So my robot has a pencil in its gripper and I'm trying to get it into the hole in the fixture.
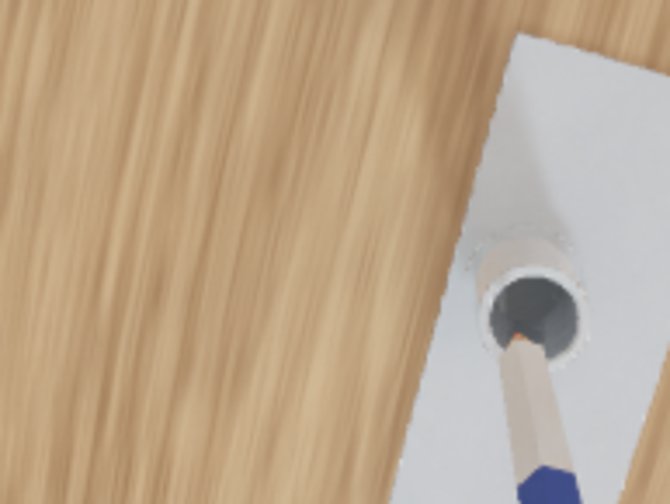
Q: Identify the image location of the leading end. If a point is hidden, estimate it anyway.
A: [517, 336]
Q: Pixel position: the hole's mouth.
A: [534, 319]
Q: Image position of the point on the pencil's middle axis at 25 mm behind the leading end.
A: [527, 383]
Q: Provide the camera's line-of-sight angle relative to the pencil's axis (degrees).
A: 17
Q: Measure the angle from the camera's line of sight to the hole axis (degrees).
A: 11
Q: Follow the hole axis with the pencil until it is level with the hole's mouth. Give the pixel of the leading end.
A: [516, 330]
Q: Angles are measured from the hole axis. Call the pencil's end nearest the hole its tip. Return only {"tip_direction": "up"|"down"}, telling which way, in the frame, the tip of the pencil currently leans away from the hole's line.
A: {"tip_direction": "up"}
